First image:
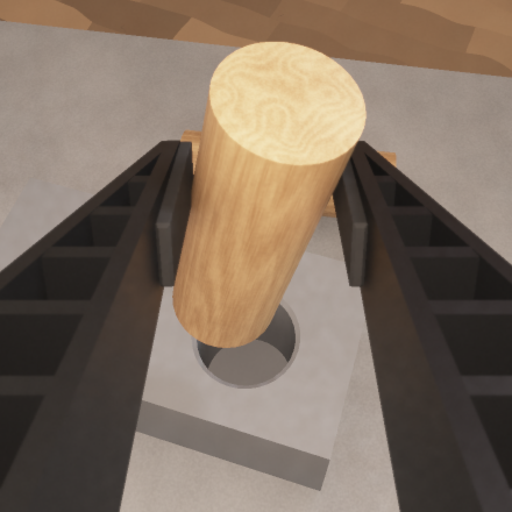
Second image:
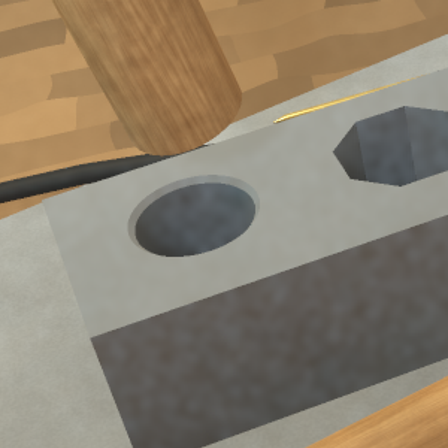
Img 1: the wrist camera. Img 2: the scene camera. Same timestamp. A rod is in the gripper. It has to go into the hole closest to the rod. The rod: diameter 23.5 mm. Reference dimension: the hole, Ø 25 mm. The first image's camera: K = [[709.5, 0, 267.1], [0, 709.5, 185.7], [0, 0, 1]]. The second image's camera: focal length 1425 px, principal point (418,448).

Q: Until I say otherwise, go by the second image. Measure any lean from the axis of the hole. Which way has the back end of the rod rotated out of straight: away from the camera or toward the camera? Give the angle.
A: Toward the camera, 4°

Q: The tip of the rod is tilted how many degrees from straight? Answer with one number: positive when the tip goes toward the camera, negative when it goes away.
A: -4°

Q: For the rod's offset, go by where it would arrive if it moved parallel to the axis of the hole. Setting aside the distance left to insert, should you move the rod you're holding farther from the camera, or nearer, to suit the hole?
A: Nearer

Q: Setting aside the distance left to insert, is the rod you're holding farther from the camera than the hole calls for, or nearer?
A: Farther

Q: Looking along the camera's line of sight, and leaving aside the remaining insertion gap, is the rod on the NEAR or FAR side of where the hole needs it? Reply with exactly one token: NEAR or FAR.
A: FAR

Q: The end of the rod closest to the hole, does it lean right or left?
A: It leans right.

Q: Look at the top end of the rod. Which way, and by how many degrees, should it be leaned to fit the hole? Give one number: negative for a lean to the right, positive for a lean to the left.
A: -10°

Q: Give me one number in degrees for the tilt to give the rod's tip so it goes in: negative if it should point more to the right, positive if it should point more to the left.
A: +10°

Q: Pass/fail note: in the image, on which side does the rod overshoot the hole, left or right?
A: Right
